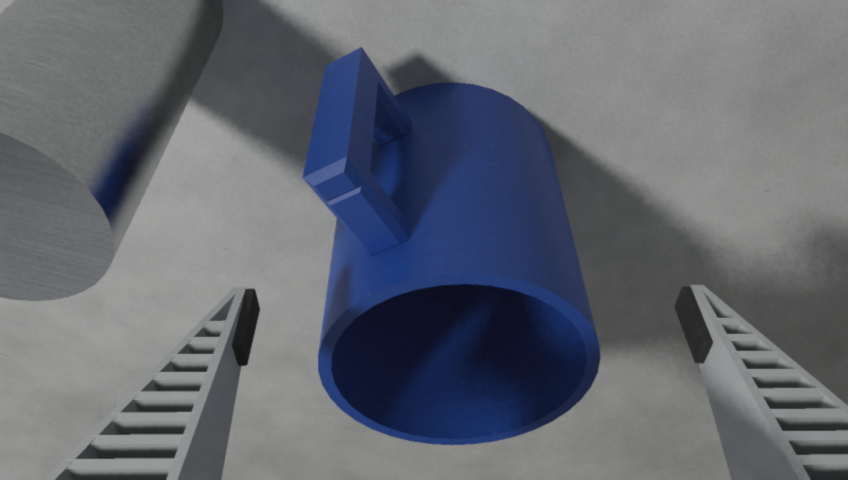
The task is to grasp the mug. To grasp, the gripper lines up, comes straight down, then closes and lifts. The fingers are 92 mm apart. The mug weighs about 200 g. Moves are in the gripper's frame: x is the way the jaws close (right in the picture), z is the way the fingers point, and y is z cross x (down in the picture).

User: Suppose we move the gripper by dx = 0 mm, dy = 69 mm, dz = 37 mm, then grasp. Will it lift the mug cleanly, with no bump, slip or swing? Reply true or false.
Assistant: false

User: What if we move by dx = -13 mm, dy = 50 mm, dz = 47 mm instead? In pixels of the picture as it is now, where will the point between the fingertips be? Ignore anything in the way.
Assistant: [413, 293]

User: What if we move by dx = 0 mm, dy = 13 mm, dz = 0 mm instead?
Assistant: [465, 334]

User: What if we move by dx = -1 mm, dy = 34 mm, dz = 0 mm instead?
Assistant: [458, 386]

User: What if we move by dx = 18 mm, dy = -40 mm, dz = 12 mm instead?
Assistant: [564, 110]

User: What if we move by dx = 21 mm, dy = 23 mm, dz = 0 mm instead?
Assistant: [549, 361]

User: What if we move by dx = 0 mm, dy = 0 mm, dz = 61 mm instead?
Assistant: [456, 137]

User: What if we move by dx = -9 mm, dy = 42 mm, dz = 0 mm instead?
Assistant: [425, 406]
